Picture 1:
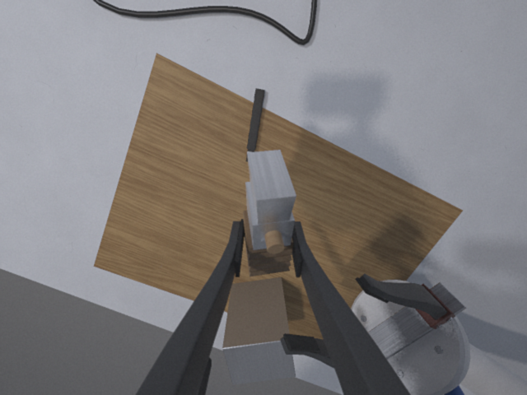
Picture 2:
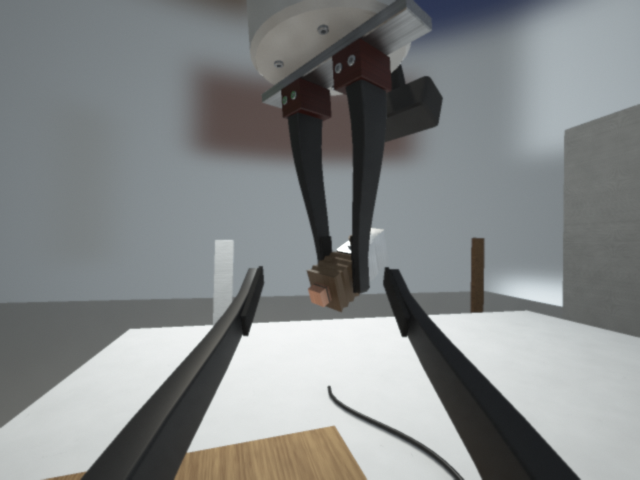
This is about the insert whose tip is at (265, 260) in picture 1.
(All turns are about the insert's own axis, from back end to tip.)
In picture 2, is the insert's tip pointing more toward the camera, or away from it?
Toward

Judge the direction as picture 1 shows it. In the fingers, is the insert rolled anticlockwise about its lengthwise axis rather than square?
Yes

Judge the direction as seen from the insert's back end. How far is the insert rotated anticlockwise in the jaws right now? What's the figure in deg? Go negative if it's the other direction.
+9

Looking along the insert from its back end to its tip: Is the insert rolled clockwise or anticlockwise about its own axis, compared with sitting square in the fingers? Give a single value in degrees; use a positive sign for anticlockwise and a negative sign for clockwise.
+9
